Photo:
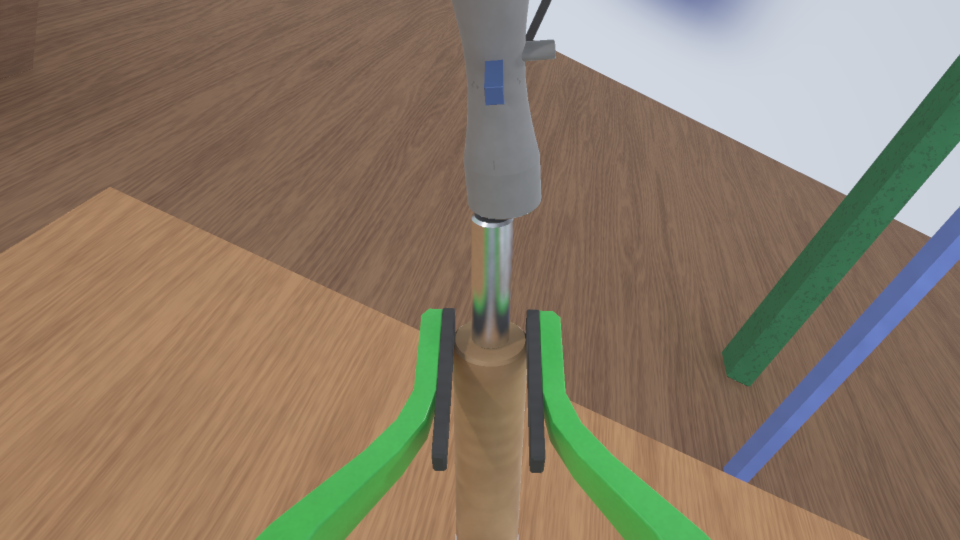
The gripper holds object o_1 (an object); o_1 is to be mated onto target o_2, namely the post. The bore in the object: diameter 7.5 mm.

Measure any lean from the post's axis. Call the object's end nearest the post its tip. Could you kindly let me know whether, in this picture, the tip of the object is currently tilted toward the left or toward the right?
The tip is tilted toward the right.
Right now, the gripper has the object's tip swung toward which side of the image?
Right
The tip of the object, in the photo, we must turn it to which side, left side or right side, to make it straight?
left
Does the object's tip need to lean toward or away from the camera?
It needs to lean toward the camera.
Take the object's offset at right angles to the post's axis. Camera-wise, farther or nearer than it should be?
Farther
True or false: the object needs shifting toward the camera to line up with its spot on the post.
True
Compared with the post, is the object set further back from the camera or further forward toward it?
Further back
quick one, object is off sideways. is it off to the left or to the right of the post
to the right
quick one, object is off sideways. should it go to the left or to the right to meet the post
to the left
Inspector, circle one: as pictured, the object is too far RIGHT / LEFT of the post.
Right
